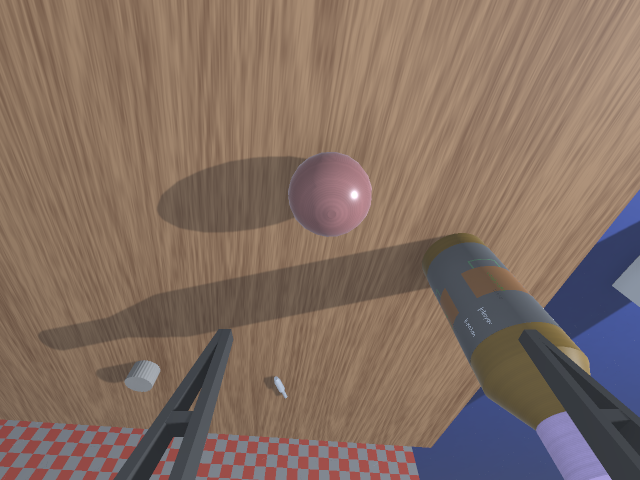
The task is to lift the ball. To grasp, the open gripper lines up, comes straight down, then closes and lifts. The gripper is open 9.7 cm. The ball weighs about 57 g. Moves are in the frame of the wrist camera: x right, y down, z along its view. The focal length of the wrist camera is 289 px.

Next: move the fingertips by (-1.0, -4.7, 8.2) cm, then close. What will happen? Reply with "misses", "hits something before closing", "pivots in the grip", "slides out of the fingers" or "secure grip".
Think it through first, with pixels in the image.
Open fingertips: (255, 213) and (412, 215)
Their height above the table: 5.2 cm
Way in: clear.
The fingers overlap it by 0.4 cm from their tips.
They meet a corner or a slope.
That's too steep for friction to hold.
Answer: slides out of the fingers

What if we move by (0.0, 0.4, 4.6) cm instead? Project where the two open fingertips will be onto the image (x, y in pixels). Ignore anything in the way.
(260, 311) and (457, 311)

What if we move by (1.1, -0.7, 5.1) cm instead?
(284, 288) and (473, 289)

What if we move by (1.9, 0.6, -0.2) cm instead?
(288, 354) and (582, 354)

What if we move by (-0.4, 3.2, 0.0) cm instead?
(221, 429) and (510, 427)

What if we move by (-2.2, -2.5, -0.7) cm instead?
(153, 259) and (466, 261)

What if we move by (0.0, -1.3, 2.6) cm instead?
(250, 284) and (479, 285)

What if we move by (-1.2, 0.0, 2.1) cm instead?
(218, 317) and (456, 317)

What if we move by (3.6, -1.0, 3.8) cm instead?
(336, 284) and (542, 285)
